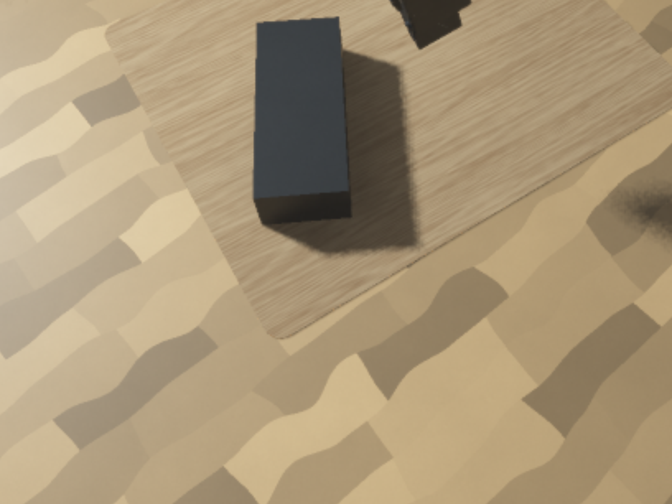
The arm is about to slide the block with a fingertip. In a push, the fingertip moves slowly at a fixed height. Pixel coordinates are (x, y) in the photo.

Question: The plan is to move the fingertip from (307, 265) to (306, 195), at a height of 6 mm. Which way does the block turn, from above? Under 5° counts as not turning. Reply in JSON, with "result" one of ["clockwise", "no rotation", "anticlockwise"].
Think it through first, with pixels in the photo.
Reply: In the photo, it goes mostly up.
The center of mass is at (302, 115). Projected to the push's height, it's at (304, 124).
The push's line passes through the center of mass.
Pushing up, through the center of mass, slides it with almost no turn.
Answer: {"result": "no rotation"}
